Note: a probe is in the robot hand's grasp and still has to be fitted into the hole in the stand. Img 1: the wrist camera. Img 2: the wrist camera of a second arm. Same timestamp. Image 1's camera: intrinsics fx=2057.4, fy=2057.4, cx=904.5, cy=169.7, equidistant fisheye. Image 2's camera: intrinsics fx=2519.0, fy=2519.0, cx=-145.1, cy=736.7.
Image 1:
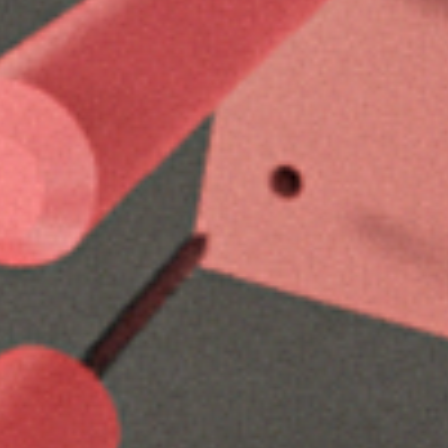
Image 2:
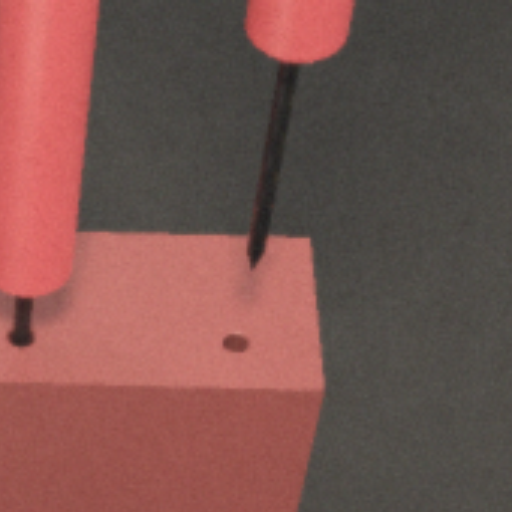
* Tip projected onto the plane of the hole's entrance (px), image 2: (236, 357)

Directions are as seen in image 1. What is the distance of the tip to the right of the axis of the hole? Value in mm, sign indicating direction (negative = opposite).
-2.1

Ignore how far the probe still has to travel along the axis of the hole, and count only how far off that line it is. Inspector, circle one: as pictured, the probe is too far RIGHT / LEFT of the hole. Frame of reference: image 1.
Left
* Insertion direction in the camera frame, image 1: [0.01, -0.33, 0.94]

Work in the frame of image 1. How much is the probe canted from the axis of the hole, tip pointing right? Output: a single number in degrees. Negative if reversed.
0
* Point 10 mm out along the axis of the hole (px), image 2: (248, 275)
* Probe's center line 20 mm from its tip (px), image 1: (111, 343)
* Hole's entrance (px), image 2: (236, 341)
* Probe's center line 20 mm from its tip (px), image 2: (279, 120)

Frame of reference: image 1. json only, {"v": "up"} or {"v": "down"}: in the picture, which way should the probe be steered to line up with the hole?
{"v": "down"}
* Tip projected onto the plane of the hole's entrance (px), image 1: (259, 174)
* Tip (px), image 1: (207, 233)
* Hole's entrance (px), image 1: (285, 183)
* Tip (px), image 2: (252, 269)
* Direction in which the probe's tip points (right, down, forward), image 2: [0.00, 0.56, 0.83]
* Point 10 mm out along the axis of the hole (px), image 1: (247, 228)

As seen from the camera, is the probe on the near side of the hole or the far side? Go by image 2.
near

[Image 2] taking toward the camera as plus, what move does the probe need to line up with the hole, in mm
-2.2 mm
